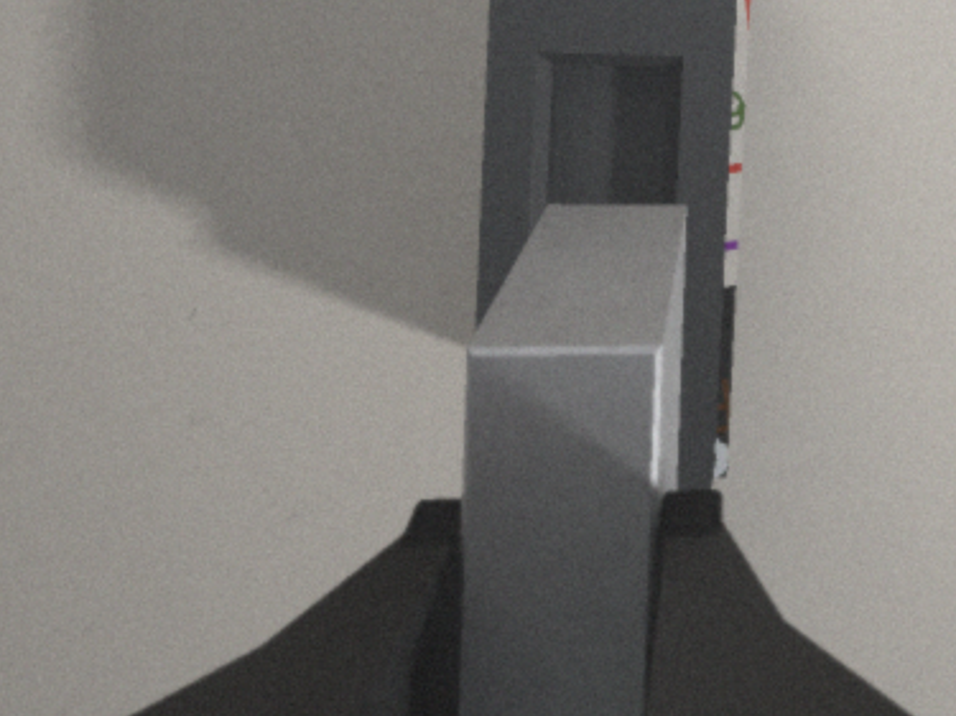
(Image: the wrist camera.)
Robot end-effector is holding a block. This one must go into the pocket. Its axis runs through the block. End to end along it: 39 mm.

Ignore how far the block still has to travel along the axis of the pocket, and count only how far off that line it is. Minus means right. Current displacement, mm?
-6.0 mm

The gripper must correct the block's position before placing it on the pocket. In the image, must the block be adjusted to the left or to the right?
To the left

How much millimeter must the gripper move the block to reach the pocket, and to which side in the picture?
6.0 mm to the left

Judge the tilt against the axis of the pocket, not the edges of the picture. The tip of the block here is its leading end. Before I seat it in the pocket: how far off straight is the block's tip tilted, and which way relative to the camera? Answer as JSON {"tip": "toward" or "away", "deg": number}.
{"tip": "away", "deg": 2}

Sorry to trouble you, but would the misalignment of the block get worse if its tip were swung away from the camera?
Yes

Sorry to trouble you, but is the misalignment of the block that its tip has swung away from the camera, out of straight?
Yes

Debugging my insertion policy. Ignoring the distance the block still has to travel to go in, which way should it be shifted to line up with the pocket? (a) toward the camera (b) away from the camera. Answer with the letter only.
a

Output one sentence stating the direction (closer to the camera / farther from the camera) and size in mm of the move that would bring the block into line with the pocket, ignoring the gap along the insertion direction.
Move it 3.3 mm closer to the camera.

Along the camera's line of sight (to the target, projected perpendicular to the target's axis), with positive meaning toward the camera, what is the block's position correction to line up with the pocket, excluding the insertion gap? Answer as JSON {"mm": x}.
{"mm": 3.3}
